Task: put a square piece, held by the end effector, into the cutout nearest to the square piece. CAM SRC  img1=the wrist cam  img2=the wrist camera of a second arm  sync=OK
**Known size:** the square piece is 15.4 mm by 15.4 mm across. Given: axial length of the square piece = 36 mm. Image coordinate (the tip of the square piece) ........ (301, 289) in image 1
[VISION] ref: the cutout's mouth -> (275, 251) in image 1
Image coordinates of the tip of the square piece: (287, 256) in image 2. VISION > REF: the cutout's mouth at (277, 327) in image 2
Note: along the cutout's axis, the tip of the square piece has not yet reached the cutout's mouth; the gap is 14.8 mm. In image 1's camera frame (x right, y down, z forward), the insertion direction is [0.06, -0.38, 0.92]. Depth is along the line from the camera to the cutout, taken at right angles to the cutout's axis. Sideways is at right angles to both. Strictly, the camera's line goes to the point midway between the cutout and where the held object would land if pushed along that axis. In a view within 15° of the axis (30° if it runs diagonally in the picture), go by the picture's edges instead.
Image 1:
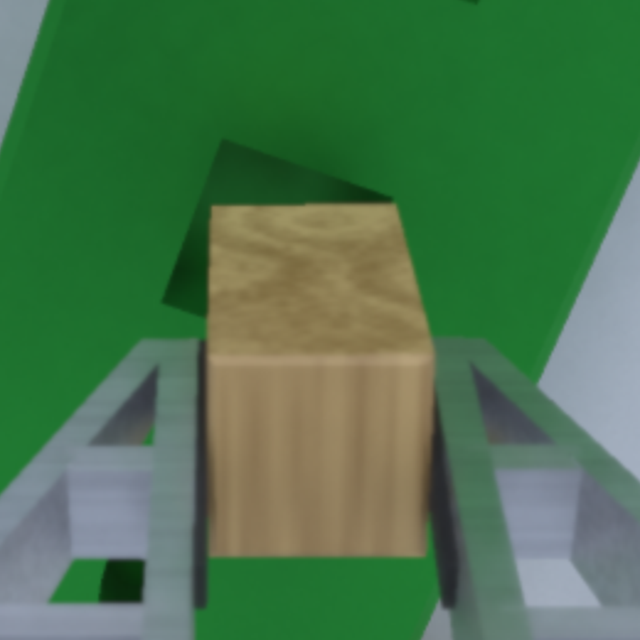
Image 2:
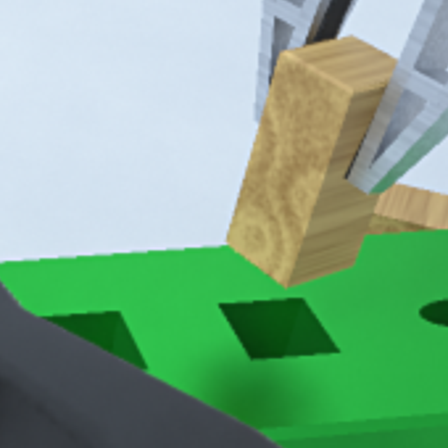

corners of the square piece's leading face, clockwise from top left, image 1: (217, 210), (388, 208), (383, 366), (218, 367)
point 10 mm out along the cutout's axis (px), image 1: (279, 282)
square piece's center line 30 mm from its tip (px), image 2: (340, 98)
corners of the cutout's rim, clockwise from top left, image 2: (217, 303), (302, 297), (341, 352), (250, 360)
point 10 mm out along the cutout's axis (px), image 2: (291, 282)
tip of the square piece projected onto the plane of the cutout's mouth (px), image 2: (267, 323)
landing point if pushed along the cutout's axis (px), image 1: (294, 242)
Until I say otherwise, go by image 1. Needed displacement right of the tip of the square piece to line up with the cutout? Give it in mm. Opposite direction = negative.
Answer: -1.9
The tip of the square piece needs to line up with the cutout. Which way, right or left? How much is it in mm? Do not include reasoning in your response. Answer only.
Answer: left, 1.9 mm
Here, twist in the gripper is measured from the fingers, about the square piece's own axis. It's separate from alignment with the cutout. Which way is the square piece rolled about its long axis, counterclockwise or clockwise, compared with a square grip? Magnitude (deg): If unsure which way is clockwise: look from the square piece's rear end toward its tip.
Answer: 0.0 deg
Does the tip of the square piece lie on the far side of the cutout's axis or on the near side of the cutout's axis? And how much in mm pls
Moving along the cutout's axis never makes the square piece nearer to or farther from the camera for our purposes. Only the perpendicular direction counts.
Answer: near side, 0.5 mm
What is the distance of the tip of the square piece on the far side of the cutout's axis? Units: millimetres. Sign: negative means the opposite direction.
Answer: -0.5
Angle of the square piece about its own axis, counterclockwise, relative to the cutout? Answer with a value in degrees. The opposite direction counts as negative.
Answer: +20.3
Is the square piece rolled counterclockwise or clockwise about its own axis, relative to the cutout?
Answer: counterclockwise
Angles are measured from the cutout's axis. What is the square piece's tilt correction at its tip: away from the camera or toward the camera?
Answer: The tip needs 1.9° away from the camera.
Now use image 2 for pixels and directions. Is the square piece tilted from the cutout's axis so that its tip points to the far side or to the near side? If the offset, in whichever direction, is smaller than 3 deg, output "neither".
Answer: neither
